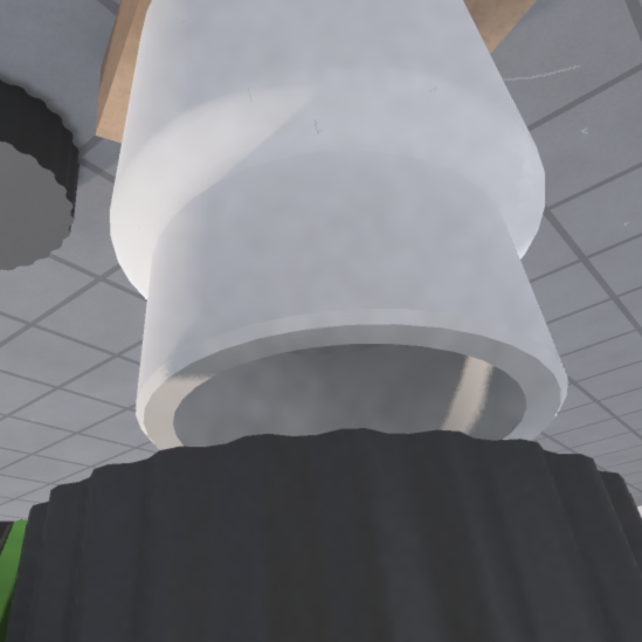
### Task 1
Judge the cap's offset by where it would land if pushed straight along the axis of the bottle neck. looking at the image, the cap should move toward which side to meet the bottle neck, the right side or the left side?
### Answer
the right side
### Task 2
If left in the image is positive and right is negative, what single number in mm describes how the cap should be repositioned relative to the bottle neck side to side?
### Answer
-3.4 mm
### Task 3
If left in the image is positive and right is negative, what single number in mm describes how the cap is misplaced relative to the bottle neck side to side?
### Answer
+3.4 mm
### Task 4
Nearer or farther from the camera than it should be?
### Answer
nearer
